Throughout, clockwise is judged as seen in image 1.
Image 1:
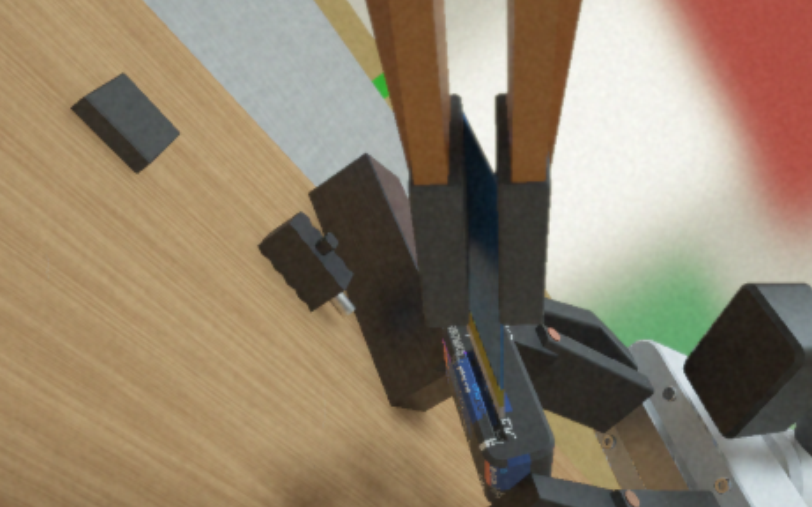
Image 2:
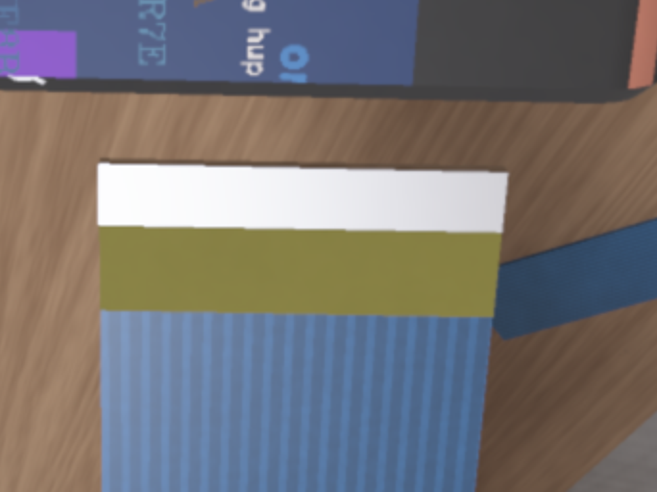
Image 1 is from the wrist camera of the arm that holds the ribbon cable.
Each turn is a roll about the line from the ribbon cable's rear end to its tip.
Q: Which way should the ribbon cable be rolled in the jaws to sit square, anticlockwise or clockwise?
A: clockwise
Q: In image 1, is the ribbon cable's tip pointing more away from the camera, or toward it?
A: away
